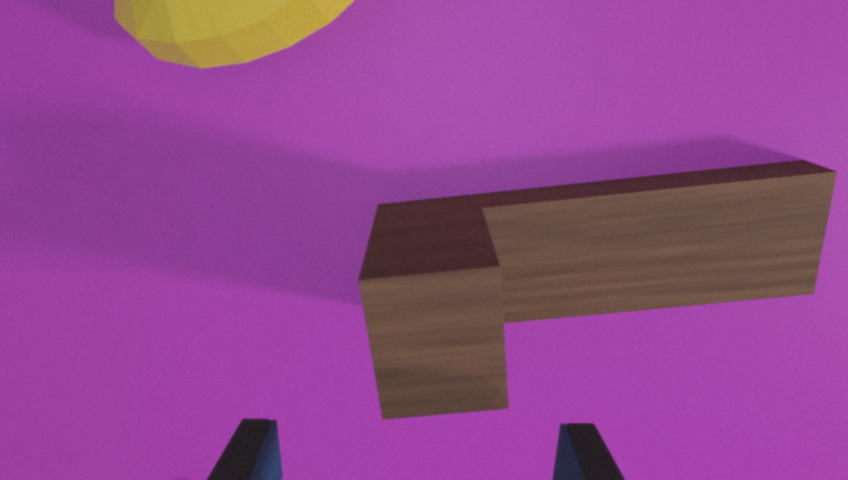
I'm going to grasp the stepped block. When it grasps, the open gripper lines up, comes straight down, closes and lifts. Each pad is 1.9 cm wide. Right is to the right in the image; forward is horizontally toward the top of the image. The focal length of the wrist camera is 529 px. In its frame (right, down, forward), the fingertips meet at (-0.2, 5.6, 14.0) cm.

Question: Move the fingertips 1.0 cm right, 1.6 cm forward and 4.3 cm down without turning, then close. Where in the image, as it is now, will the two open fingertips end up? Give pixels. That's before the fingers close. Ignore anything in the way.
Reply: (337, 313) and (560, 317)

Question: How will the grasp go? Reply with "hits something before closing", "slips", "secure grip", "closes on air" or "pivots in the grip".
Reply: secure grip

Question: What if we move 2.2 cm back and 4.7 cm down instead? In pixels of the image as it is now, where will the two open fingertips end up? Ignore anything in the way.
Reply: (319, 398) and (520, 400)
